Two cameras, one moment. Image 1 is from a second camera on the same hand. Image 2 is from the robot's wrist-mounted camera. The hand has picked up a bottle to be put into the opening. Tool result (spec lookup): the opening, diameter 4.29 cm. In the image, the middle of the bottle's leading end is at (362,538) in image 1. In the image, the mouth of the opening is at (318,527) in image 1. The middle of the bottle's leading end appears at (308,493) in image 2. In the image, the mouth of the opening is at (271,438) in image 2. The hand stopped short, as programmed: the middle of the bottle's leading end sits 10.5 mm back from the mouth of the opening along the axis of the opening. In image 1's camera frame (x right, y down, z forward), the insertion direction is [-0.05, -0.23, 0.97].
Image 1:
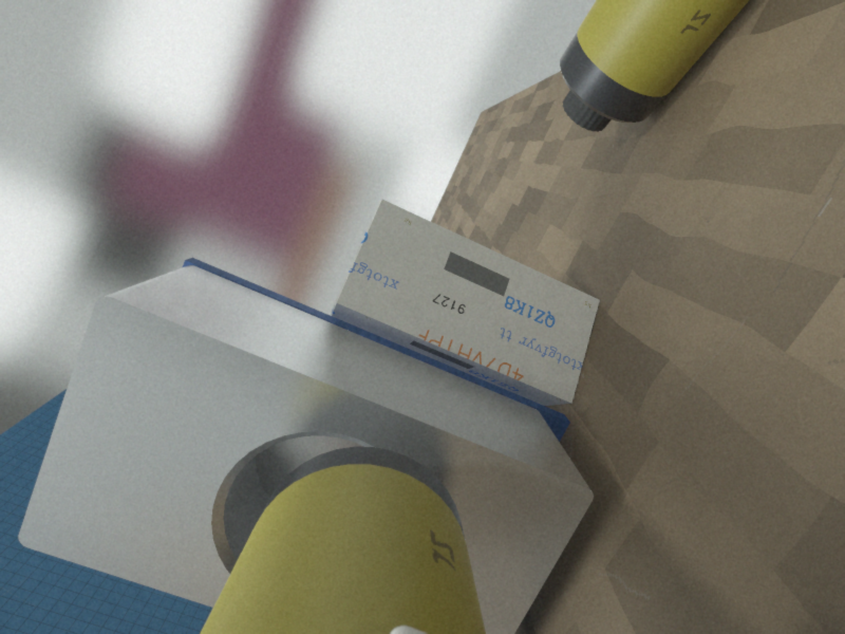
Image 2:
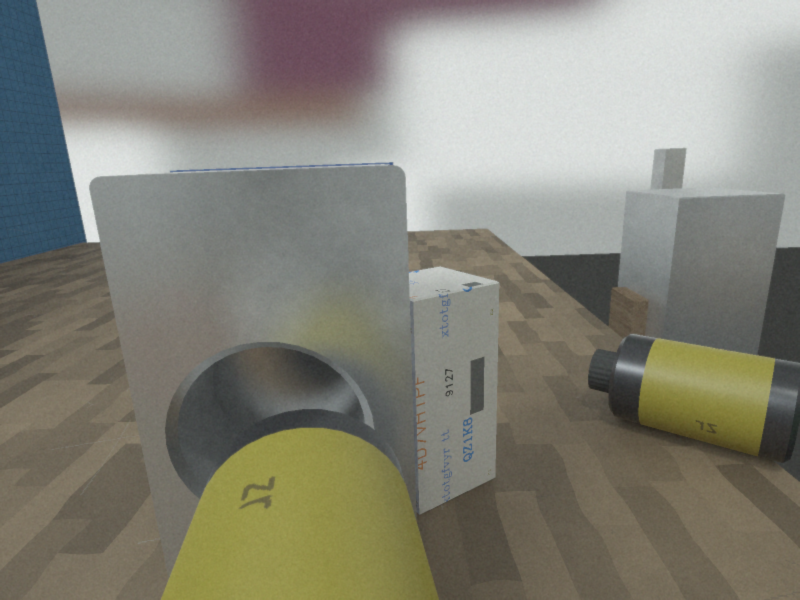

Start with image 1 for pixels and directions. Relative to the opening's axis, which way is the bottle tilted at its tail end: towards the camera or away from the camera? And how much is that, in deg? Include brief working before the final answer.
If it were straight, the bottle would be seen about 37° from end-on
It's seen about 32° from end-on
Its tail end leans 37 - 32 = 5° towards the camera, so its leading end points away from the camera
Final answer: Towards, 5°
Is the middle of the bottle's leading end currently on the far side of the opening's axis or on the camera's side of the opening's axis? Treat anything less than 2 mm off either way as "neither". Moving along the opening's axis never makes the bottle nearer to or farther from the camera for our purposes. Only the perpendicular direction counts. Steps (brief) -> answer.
Image 1: leading end at (362,538), opening at (318,527)
Image 2: leading end at (308,493), opening at (271,438)
Let g be the gap along the axis, d the offset away from image 1's camera, and s the offset to the right in image 1
s ≈ 9.7 mm
In image 1 it looks 0.6 mm out along the axis: 0.6 g + 0.8 d - 0.05 s = 0.6
In image 2 it looks 10.9 mm across the axis (right is positive): -0.81 d + 0.59 s = 10.9
Solving: g = 10.3 mm, d = -6.4 mm
Final answer: Camera's side
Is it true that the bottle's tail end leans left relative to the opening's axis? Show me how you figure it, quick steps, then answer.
Leading end at (362,538)
20 mm back along its center line: (353,607)
If it were straight, that would be at (355,617)
The difference has a component of 3.6 px left
At about 6.03 px/mm, that's 3.6 / 6.03 = 0.6 mm
Its tail end leans asin(0.6 / 20) = 2° that way, so its leading end points right
Final answer: Yes
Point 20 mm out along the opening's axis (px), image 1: (302,595)
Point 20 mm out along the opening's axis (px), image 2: (253,495)
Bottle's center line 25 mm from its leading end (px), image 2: (304,586)
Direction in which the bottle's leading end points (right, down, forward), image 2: [-0.15, -0.21, 0.97]
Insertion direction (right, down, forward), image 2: [-0.08, -0.27, 0.96]
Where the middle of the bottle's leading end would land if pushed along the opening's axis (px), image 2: (312,464)
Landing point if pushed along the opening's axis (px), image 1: (364,507)
